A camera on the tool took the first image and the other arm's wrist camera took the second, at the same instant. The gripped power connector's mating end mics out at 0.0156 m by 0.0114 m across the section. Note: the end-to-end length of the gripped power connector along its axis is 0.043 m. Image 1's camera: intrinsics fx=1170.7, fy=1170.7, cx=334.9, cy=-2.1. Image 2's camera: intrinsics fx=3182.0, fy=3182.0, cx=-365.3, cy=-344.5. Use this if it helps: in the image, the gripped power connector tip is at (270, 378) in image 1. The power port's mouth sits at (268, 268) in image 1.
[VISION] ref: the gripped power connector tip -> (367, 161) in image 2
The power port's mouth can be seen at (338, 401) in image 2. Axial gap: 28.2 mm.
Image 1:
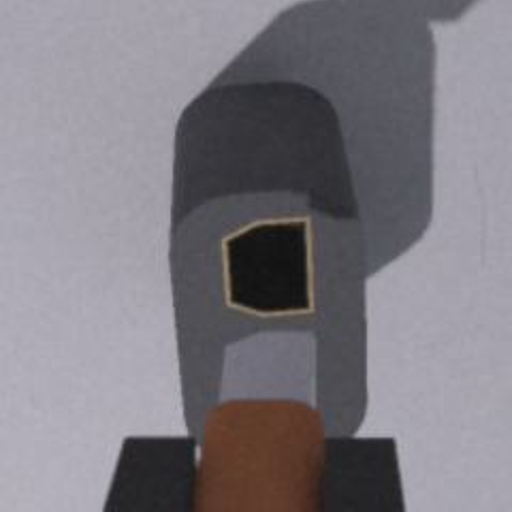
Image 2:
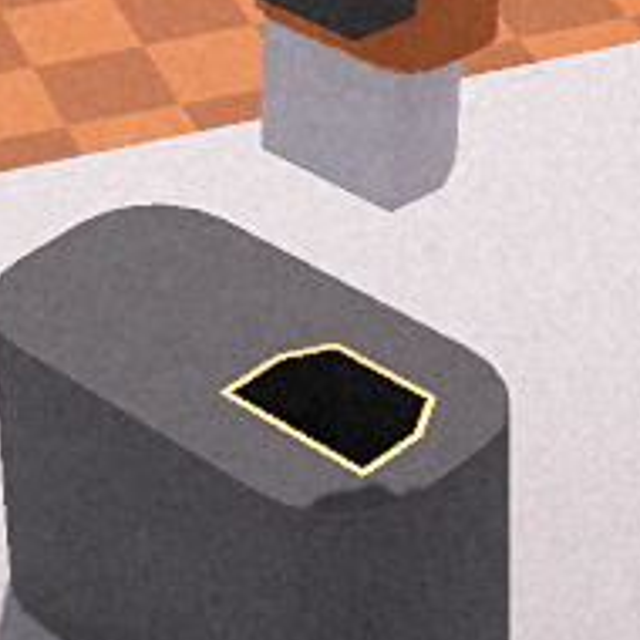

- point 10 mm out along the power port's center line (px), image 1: (271, 310)
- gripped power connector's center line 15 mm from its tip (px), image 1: (264, 467)
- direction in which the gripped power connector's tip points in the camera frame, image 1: [0.00, -0.41, 0.91]
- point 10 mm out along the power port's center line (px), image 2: (336, 315)
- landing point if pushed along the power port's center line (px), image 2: (372, 413)
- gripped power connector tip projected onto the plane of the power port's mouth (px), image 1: (261, 250)
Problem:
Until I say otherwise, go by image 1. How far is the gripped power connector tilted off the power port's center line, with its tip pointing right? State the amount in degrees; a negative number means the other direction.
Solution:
6
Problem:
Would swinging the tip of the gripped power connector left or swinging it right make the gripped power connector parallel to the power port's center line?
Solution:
left
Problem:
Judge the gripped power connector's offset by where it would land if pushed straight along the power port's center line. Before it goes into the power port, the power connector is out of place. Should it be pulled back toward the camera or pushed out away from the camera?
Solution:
Pushed out
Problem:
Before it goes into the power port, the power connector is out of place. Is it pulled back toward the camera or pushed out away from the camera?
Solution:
Pulled back
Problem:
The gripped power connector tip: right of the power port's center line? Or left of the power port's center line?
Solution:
left
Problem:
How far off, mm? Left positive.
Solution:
0.8 mm
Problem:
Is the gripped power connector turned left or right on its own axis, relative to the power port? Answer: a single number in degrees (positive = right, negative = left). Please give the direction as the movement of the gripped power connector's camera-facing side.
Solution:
2
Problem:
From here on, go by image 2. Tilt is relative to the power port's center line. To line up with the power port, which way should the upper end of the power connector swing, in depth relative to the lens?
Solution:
Toward the lens
